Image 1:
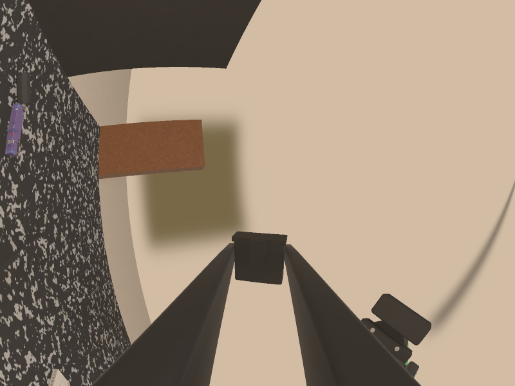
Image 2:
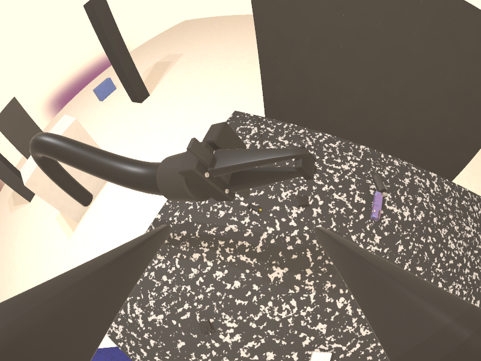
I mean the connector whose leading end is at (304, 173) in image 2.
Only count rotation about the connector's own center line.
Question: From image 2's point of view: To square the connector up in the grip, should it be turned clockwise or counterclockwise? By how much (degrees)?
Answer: clockwise, 11°
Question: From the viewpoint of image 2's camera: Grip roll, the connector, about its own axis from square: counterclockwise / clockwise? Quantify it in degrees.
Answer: counterclockwise, 11°
